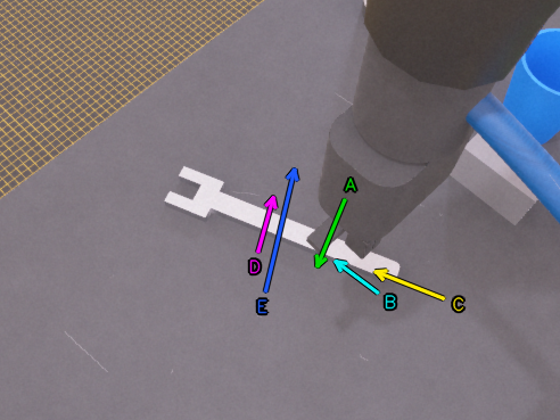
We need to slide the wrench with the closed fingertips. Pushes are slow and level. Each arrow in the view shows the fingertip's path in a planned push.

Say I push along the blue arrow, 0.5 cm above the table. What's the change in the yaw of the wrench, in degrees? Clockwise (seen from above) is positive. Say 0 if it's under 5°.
-43
